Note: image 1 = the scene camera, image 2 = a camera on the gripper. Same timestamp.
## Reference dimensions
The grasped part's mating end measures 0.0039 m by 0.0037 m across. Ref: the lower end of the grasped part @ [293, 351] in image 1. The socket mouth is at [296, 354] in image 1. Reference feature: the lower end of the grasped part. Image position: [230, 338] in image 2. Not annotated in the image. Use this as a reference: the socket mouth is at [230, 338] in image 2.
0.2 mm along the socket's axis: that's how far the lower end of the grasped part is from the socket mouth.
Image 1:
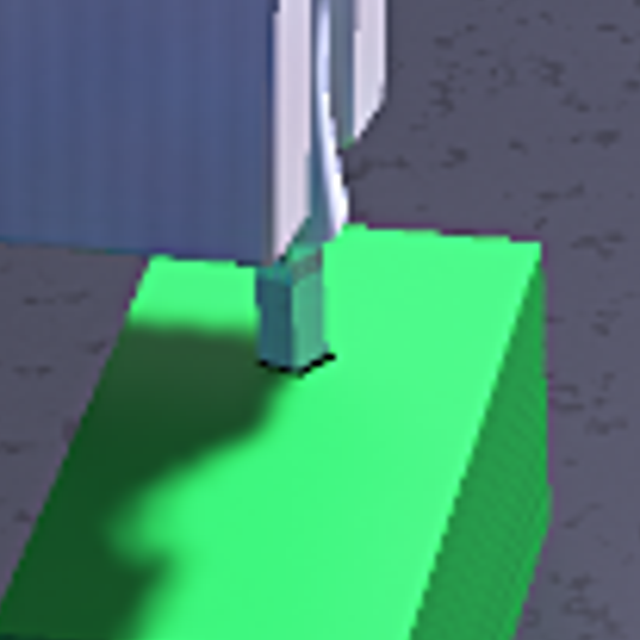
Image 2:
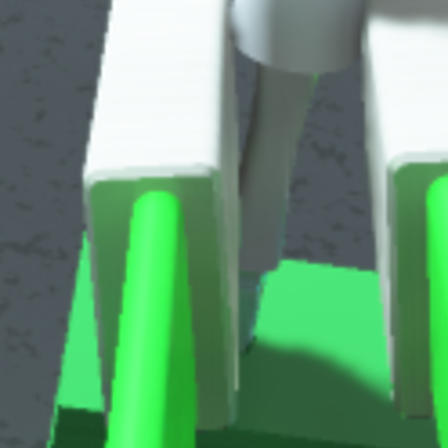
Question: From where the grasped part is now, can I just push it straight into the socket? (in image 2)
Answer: Yes. It's lined up and straight, so guide it straight in.
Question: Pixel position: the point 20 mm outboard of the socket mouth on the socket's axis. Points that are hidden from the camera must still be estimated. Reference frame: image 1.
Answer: [278, 51]
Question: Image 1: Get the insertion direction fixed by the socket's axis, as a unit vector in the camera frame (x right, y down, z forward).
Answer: [0.03, 0.85, 0.52]
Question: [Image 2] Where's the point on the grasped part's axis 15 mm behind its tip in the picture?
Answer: [263, 181]
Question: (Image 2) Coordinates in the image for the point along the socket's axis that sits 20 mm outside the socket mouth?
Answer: [274, 126]
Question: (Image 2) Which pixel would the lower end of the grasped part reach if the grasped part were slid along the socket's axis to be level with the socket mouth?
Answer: [230, 339]
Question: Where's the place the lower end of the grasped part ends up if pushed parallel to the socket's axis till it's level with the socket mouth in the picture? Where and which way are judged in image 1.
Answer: [293, 353]
